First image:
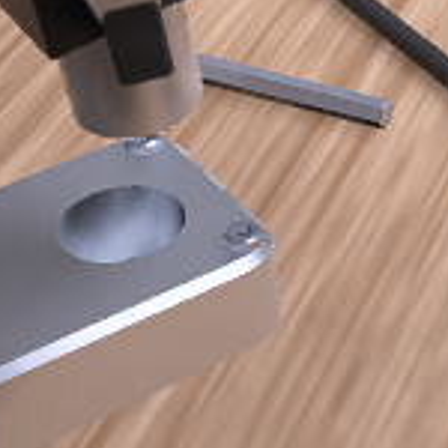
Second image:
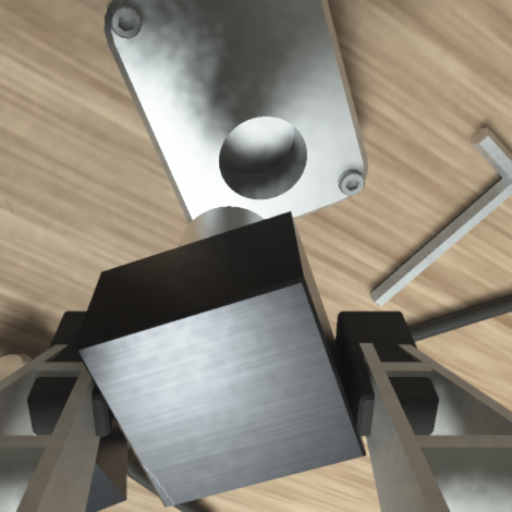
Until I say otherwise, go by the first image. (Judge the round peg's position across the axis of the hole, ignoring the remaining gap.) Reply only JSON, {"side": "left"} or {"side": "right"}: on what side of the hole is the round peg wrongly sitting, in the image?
{"side": "right"}

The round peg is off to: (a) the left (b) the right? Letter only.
b

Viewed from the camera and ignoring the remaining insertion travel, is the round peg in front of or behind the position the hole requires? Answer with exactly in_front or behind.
in_front

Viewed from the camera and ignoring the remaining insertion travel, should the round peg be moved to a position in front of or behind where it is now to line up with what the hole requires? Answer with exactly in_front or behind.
behind

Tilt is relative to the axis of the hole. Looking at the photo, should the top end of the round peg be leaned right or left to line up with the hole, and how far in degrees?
Right, 4.1°

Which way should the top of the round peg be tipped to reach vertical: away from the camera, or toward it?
away

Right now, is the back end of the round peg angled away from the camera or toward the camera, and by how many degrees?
Toward the camera, 7.3 degrees
